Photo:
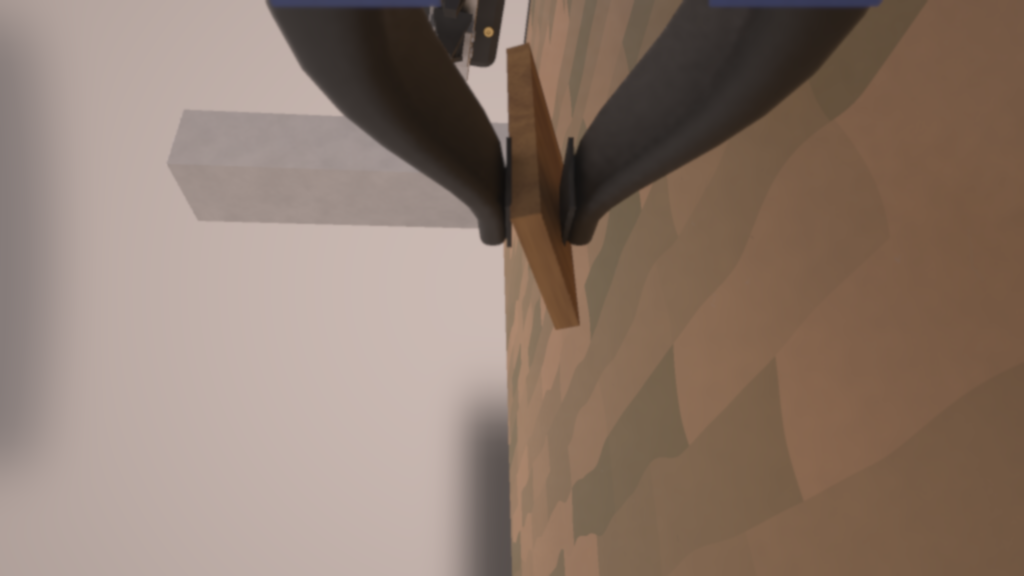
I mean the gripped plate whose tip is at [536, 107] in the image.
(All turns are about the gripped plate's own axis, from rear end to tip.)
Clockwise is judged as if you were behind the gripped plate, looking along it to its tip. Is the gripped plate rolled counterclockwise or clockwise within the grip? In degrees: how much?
counterclockwise, 16°
